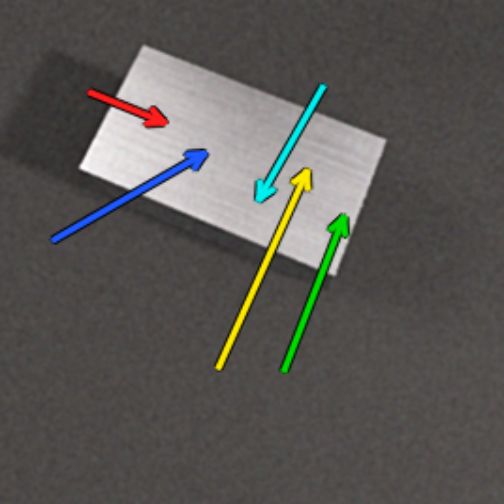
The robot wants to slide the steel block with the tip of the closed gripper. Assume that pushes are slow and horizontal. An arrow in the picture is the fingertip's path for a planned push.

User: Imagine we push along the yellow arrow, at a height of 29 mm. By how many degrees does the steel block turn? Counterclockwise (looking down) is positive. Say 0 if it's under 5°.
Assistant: 38

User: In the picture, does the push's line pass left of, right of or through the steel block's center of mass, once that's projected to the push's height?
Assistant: Right of it

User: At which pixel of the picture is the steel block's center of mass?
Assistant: (241, 174)

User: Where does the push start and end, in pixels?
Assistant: From (218, 367) to (307, 171)
